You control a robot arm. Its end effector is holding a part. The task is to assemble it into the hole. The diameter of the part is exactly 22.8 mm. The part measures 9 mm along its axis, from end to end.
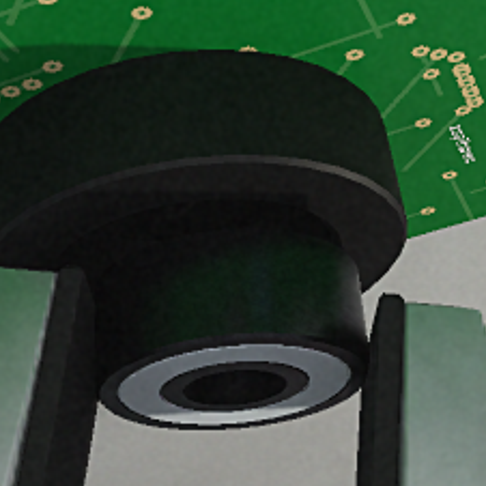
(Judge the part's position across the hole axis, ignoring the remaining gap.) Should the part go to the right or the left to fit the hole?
It should go to the left.
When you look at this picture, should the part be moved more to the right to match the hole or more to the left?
left
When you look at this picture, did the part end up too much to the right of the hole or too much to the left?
right
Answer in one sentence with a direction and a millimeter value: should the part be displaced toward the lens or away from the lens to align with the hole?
It should be displaced 1.6 mm toward the lens.
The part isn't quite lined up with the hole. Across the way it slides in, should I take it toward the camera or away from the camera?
toward
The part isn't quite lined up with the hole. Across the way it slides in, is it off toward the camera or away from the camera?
away
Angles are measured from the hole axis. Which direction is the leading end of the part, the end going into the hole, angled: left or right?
right
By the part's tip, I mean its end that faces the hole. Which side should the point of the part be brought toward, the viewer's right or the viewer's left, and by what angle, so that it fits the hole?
The viewer's left, 3°
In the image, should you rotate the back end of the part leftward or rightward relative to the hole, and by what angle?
Rightward, 3°
